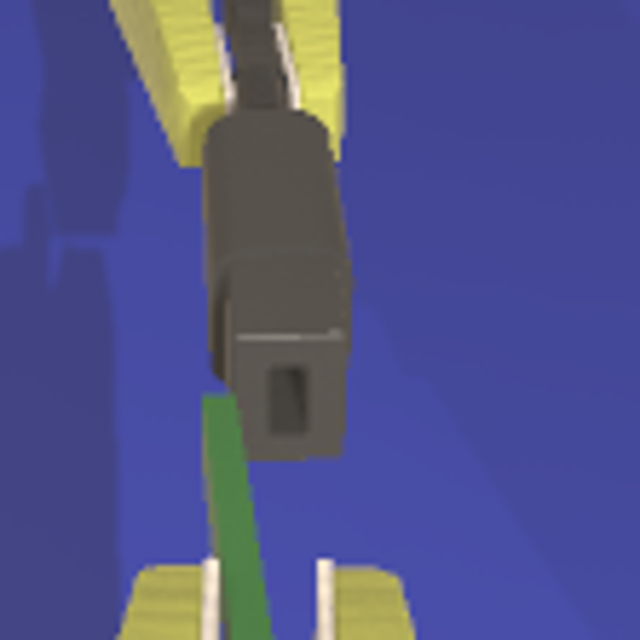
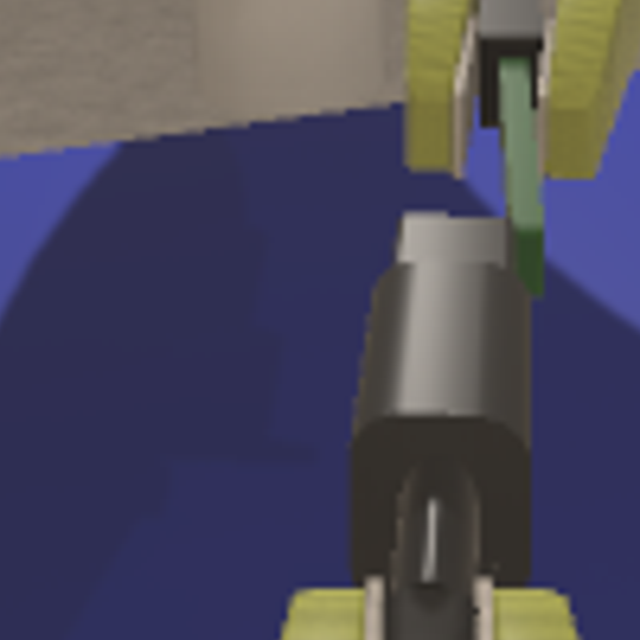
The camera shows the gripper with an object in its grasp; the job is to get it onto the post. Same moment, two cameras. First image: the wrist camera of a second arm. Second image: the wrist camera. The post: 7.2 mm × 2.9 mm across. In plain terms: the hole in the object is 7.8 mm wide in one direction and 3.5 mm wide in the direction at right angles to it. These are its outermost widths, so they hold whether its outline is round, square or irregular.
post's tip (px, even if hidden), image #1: (218, 425)
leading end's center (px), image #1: (288, 400)
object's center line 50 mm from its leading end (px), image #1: (257, 88)
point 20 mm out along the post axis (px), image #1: (199, 290)
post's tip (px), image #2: (528, 266)
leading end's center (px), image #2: (455, 288)
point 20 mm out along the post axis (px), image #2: (540, 408)
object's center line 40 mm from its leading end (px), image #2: (434, 583)
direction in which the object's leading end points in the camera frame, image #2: [0.07, -0.28, 0.96]
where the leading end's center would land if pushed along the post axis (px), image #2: (455, 268)
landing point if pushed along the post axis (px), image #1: (293, 423)
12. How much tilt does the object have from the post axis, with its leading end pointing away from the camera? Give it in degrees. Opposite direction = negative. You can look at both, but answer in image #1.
4.3
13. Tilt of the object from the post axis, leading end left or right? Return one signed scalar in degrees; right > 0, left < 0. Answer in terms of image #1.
-3.7
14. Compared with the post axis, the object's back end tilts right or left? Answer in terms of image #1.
right
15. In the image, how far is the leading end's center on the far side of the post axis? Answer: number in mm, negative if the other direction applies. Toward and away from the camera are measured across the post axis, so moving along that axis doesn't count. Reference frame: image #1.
1.2
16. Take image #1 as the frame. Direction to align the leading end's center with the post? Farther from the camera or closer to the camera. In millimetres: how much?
closer, 1.2 mm
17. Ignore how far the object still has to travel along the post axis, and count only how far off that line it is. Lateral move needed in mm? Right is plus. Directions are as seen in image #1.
-6.4 mm
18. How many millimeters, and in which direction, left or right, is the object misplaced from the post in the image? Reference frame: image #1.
6.4 mm, right
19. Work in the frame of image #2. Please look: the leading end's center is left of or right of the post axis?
left
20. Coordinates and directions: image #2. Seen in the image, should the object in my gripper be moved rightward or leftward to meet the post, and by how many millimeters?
Rightward, 6.5 mm
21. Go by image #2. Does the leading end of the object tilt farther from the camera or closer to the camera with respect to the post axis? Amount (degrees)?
farther, 4.9°
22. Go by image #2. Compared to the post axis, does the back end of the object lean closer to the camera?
yes
